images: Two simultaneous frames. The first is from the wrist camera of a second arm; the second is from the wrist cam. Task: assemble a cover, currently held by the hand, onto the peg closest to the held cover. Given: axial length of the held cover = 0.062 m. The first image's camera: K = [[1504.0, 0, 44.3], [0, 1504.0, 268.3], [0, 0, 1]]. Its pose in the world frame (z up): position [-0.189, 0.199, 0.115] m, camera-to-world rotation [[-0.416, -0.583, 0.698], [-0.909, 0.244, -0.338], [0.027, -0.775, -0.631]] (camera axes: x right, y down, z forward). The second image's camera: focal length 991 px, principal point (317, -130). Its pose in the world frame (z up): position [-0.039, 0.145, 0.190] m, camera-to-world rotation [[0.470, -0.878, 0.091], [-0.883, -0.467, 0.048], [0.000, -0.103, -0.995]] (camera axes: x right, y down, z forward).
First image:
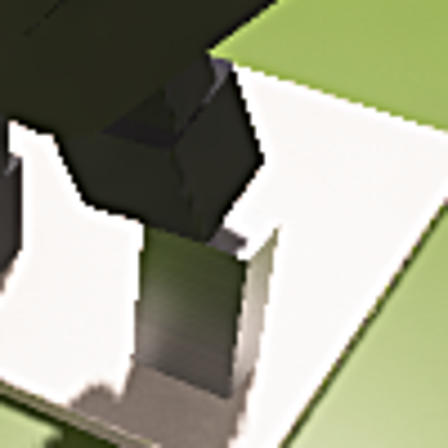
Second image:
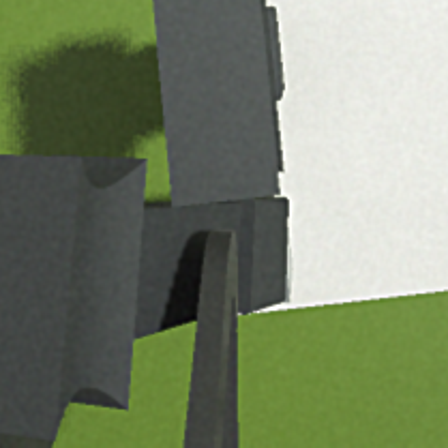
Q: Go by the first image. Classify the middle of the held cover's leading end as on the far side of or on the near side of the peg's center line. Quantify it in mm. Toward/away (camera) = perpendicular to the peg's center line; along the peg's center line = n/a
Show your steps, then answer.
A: The first image: leading end at (173, 183), peg at (211, 220)
The second image: leading end at (254, 246), peg at (262, 267)
Let g be the gap along the axis, d the offset away from the first image's camera, and s the offset to the right in the first image
s ≈ -4.3 mm
In the first image it looks 3.3 mm out along the axis: 0.8 g + 0.6 d + 0.01 s = 3.3
In the second image it looks -2.9 mm out along the axis: 0.28 g - 0.62 d + 0.74 s = -2.9
Solving: g = 3.4 mm, d = 1.1 mm
Answer: 1.1 mm to the far side
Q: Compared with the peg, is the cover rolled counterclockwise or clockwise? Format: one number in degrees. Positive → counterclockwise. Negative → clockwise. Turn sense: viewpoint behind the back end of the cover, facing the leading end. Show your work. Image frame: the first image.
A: Across its leading end, its midline runs from (142, 226) to (203, 141)
Matched to the peg, that would run from (147, 227) to (197, 140)
So it's rolled about 6° clockwise
Answer: -6
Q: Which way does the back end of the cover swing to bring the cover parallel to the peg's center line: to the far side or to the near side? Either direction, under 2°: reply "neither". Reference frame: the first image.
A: Far side
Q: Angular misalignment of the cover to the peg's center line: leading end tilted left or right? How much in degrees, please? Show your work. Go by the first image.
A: Leading end at (173, 183)
10 mm back along its center line: (145, 116)
If it were straight, that would be at (181, 100)
The difference has a component of 33.5 px left
At about 10.33 px/mm, that's 33.5 / 10.33 = 3.2 mm
Its back end leans asin(3.2 / 10) = 19° that way, so its leading end points right
Answer: 19° right
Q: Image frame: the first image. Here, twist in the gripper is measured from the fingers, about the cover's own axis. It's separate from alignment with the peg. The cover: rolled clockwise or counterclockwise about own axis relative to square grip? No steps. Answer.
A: Clockwise
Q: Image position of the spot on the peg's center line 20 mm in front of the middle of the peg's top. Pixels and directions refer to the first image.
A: (232, 50)
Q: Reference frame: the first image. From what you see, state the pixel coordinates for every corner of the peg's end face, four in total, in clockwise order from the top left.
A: (177, 183), (280, 220), (248, 260), (142, 220)
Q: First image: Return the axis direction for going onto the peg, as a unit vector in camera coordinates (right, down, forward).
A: [-0.03, 0.78, 0.63]
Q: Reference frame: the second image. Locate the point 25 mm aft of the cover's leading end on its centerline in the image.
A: (180, 259)
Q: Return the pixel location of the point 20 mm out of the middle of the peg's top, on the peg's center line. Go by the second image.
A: (255, 308)
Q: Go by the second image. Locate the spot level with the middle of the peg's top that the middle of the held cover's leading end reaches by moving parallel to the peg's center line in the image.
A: (255, 241)
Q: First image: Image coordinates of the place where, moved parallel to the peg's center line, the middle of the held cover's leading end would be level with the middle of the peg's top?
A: (170, 210)
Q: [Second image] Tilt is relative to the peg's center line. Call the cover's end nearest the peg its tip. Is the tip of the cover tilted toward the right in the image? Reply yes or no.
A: yes
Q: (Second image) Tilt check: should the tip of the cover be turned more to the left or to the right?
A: left
